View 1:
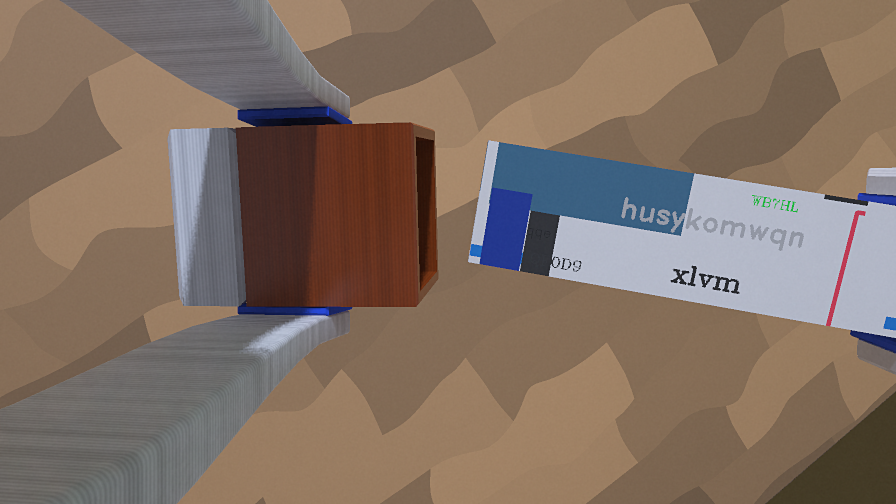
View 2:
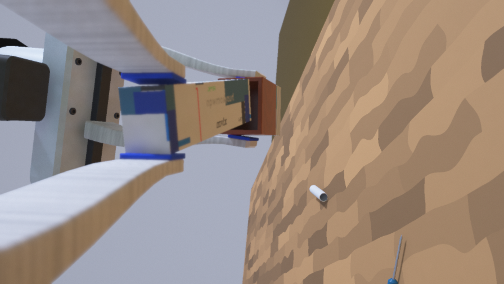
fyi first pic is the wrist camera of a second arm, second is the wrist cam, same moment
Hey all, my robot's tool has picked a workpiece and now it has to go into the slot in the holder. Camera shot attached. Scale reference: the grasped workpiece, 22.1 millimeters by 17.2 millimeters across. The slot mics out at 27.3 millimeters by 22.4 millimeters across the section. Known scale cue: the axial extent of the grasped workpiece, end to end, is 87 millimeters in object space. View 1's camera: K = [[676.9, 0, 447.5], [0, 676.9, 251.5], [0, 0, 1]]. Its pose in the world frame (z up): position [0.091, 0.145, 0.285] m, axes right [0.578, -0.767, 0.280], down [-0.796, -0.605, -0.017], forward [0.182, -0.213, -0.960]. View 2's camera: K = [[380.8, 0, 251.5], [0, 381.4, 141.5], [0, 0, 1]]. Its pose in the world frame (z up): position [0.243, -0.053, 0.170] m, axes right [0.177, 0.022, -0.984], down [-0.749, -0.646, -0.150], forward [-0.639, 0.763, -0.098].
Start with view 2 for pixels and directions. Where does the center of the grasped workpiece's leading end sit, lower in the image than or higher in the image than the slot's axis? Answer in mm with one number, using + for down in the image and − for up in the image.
-2.3
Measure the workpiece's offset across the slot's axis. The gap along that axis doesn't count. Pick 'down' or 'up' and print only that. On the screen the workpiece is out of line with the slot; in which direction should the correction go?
down
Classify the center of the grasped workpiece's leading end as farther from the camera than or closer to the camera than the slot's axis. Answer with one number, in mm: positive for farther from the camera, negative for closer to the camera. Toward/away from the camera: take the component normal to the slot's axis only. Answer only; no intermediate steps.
-0.7
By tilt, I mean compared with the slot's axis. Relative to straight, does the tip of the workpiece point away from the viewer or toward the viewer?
away
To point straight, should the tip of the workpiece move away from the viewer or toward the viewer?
toward
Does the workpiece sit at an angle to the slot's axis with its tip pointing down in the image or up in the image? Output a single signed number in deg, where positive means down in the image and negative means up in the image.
-10
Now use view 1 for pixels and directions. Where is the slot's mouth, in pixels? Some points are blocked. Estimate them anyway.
(427, 210)
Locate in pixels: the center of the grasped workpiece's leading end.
(480, 198)
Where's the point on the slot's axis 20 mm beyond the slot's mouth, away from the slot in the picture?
(532, 209)
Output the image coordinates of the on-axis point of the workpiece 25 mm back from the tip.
(611, 220)
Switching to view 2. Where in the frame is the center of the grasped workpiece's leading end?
(234, 100)
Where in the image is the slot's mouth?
(239, 105)
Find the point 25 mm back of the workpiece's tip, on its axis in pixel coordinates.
(217, 104)
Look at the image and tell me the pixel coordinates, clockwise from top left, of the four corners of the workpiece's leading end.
(218, 80), (249, 78), (251, 120), (221, 120)
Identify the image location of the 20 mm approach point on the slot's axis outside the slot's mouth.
(226, 102)
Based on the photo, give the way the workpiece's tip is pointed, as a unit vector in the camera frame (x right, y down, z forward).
[0.30, -0.18, 0.94]
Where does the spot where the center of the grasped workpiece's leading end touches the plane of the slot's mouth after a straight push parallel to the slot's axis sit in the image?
(241, 102)
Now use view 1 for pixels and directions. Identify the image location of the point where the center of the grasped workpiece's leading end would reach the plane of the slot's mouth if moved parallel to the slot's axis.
(428, 199)
